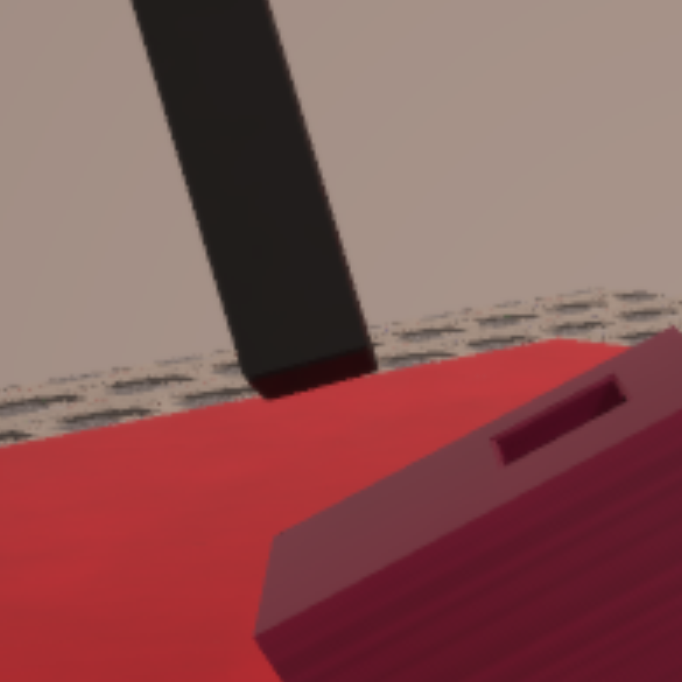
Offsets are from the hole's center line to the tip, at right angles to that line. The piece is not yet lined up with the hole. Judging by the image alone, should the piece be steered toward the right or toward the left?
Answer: Toward the right
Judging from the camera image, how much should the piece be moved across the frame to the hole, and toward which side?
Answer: 19.2 mm toward the right
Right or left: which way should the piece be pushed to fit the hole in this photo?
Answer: It should be pushed to the right.
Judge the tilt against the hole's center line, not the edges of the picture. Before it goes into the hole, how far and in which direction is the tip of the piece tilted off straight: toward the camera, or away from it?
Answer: 21° toward the camera
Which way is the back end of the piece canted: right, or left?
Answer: It's canted right.
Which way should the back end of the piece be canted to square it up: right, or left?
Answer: It should be canted left.
